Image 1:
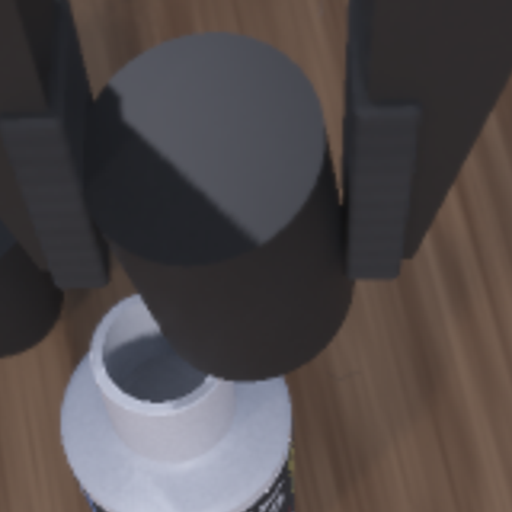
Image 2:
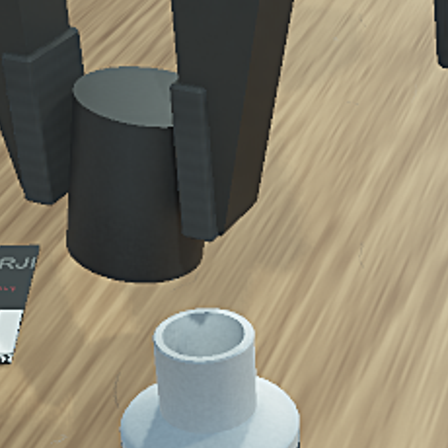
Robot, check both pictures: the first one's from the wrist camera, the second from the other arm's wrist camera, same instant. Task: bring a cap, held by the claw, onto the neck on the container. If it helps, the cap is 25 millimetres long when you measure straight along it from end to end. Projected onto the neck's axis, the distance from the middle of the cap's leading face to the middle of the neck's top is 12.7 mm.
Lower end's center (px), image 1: [253, 286]
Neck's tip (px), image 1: [159, 350]
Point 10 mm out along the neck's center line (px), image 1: [148, 304]
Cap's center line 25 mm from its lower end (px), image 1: [199, 149]
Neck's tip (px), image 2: [203, 334]
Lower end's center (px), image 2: [134, 249]
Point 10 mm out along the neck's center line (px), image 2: [199, 279]
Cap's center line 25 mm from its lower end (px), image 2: [147, 97]
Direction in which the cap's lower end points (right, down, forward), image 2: [-0.13, 0.78, 0.62]
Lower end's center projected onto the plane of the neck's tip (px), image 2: [142, 318]
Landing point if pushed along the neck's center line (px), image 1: [258, 346]
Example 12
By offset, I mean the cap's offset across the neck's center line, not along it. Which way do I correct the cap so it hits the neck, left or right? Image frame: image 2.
right
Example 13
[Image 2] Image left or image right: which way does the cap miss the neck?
Image left
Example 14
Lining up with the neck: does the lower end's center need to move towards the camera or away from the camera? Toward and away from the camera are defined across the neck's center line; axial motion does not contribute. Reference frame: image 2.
Towards
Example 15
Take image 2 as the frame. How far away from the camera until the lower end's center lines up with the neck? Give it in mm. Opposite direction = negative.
-6.2
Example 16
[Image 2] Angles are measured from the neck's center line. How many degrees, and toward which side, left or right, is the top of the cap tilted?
9 degrees, right
